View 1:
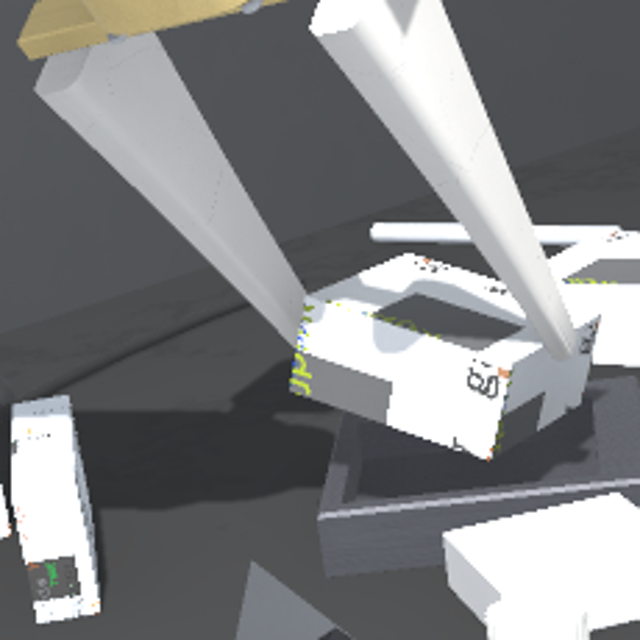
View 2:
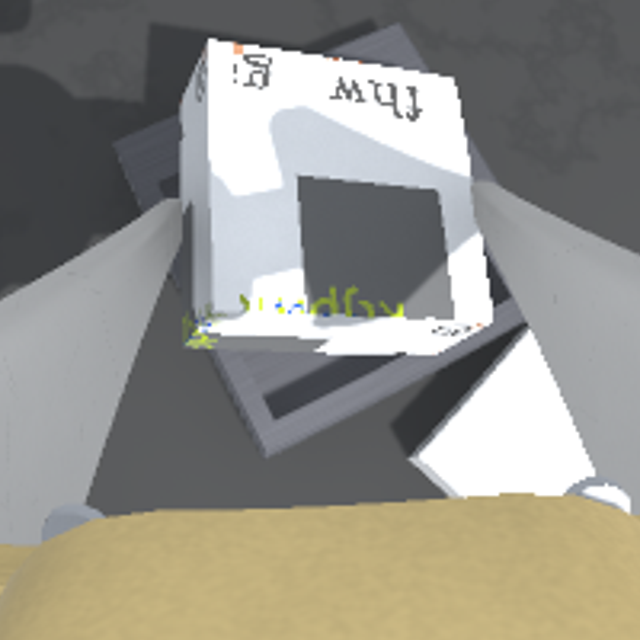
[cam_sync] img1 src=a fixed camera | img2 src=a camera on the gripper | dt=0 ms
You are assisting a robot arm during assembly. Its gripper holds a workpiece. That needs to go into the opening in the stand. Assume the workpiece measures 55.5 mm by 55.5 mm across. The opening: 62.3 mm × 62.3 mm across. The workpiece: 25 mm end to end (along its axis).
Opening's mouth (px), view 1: (471, 447)
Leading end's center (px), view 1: (437, 398)
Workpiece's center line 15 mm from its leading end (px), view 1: (449, 341)
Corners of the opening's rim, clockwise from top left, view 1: (357, 423), (591, 396), (600, 474), (341, 503)
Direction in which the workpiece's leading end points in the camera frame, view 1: [-0.14, 0.86, 0.50]
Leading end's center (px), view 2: (306, 228)
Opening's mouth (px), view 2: (334, 240)
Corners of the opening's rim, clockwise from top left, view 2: (157, 182), (385, 81), (512, 297), (274, 421)
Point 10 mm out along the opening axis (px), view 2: (338, 227)
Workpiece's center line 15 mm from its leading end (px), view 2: (332, 199)
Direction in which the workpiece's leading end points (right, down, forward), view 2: [-0.36, 0.42, 0.83]
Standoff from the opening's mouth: 13.4 mm
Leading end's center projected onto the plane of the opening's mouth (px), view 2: (303, 246)
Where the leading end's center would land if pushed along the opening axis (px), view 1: (443, 448)

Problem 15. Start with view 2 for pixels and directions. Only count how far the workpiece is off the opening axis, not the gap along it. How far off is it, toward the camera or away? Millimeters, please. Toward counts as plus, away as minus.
+3.2 mm

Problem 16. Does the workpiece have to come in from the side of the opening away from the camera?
No

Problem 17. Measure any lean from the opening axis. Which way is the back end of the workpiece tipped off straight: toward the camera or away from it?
The back end is tipped away from the camera.

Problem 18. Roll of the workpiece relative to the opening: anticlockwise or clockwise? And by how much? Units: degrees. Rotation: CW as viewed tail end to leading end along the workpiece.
24° clockwise

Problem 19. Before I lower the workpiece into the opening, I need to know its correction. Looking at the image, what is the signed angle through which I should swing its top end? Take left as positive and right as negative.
15°

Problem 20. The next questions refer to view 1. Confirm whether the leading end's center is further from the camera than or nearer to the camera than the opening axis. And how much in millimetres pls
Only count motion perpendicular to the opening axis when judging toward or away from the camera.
2.4 mm further

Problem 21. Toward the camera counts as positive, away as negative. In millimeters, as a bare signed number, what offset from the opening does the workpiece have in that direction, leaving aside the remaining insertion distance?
-2.4
